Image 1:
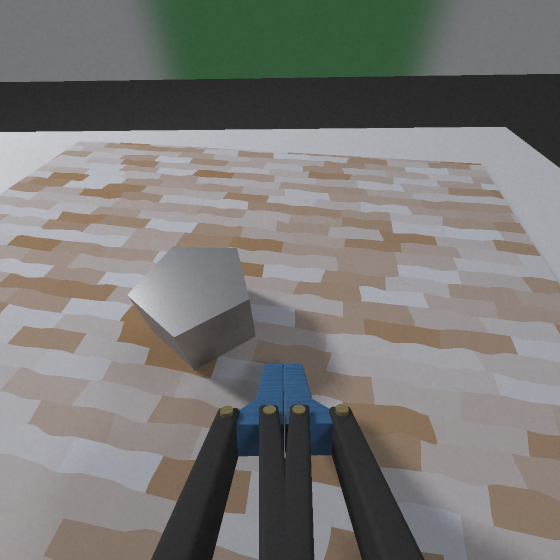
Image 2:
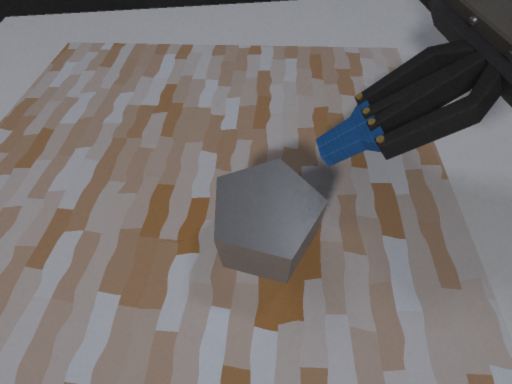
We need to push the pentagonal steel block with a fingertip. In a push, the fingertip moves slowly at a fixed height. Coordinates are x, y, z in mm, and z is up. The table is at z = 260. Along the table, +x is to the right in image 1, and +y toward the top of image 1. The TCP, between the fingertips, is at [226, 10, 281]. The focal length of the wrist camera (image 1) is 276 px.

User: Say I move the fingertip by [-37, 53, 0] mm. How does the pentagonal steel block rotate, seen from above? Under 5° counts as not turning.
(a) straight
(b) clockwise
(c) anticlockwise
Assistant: c

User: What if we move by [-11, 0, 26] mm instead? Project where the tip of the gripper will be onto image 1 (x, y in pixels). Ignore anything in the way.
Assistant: [256, 351]

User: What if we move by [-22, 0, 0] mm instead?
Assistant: [238, 376]

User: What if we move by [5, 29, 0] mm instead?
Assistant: [291, 325]
